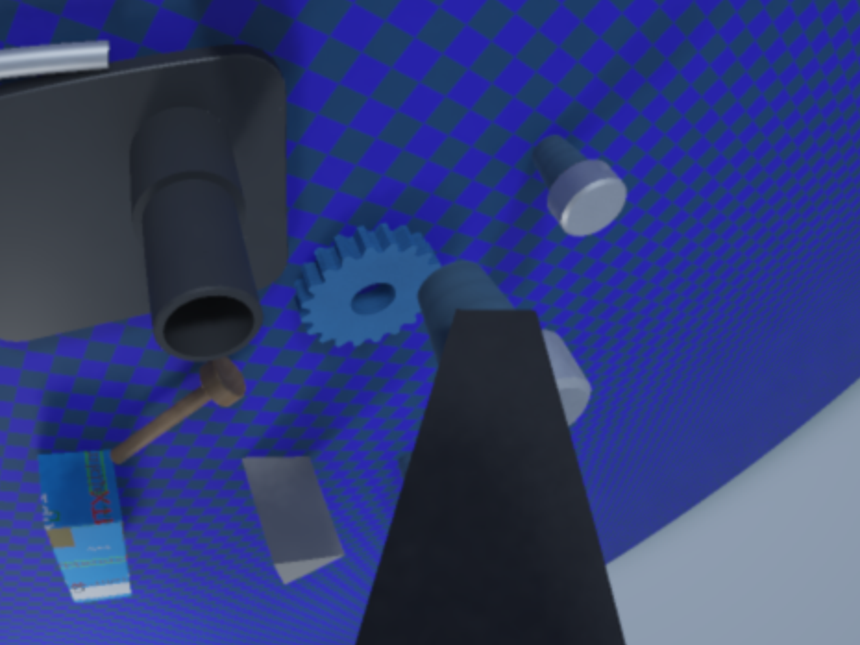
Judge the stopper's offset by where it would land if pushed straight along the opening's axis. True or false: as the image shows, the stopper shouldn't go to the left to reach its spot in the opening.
False
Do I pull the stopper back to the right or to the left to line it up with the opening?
left
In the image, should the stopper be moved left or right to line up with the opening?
Left
